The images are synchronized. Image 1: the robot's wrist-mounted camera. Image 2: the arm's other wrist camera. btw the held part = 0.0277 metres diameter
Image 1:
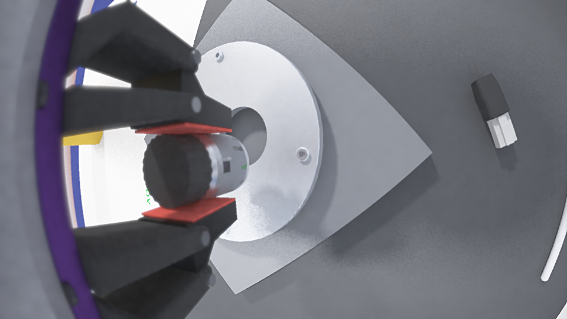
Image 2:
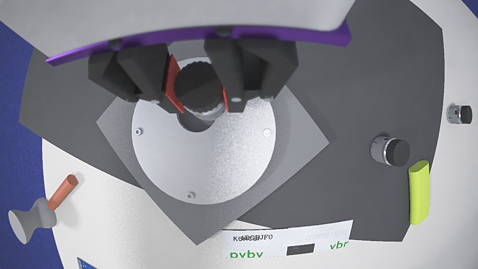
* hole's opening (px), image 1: [241, 136]
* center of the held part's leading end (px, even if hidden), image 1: [226, 163]
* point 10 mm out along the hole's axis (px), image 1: [229, 136]
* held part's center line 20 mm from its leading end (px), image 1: [200, 166]
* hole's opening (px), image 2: [196, 111]
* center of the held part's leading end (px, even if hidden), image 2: [209, 101]
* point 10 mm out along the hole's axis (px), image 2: [193, 110]
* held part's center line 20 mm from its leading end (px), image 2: [204, 94]
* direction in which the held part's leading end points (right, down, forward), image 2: [0.00, 0.06, 1.00]
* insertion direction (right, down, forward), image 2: [0.00, -0.07, 1.00]
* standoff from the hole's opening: 20.4 mm
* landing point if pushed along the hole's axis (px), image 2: [212, 104]
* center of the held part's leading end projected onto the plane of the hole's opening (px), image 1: [250, 160]
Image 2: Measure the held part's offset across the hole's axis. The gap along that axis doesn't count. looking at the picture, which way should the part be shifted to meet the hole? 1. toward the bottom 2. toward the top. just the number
1
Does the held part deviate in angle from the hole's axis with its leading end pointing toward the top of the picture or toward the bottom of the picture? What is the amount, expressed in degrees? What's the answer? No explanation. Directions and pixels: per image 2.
down, 7°
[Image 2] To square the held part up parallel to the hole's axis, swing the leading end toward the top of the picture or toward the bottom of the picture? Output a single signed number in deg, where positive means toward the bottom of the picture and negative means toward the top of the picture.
-7
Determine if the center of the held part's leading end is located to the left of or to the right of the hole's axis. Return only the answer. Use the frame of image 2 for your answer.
right
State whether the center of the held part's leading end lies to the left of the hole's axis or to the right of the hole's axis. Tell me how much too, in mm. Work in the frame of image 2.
right, 13.8 mm
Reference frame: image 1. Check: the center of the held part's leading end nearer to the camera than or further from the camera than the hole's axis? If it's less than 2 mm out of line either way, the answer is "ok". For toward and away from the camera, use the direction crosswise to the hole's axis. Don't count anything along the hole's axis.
nearer
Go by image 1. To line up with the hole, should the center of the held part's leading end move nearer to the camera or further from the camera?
further
